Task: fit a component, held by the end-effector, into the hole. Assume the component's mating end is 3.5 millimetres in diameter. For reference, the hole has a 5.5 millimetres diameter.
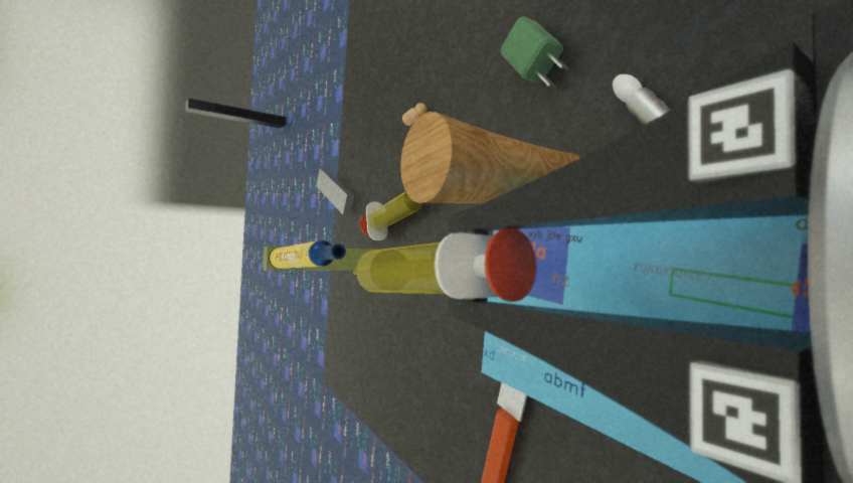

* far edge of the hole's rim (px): (343, 251)

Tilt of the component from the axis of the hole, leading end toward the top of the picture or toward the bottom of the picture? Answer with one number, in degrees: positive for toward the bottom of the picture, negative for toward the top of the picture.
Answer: 1
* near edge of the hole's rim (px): (333, 251)
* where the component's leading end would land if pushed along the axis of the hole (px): (351, 272)
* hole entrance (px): (338, 251)
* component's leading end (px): (355, 272)

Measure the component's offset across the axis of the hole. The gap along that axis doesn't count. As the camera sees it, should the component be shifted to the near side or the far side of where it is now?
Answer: the near side

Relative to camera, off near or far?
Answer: Far
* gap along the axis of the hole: 4.5 mm

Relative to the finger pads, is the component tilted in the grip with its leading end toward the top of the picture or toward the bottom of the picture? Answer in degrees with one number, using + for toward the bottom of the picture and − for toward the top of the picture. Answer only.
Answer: 3
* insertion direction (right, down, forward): [-0.57, 0.06, 0.82]
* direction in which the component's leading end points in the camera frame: [-0.63, 0.08, 0.78]
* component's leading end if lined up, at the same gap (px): (342, 251)
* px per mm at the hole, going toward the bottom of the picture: 1.9

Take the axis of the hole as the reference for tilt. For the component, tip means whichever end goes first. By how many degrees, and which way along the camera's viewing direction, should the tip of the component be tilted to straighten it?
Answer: 4° away from the camera

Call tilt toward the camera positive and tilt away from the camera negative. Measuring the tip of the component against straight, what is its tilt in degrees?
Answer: +4°
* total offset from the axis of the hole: 13.4 mm
